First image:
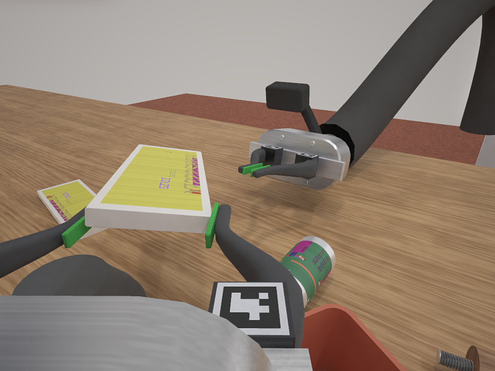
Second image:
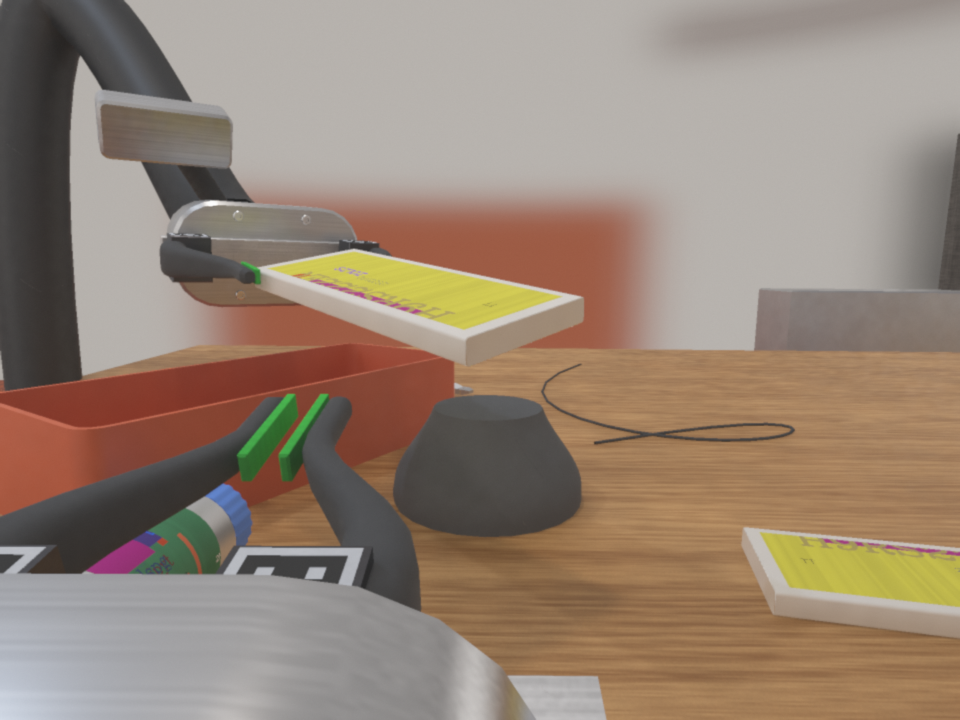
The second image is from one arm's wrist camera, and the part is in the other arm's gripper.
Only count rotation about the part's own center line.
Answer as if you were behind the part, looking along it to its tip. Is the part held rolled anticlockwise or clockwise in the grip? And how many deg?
10° clockwise
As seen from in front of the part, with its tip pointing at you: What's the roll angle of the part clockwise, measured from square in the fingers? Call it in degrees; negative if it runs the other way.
-10
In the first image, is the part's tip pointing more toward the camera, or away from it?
Away
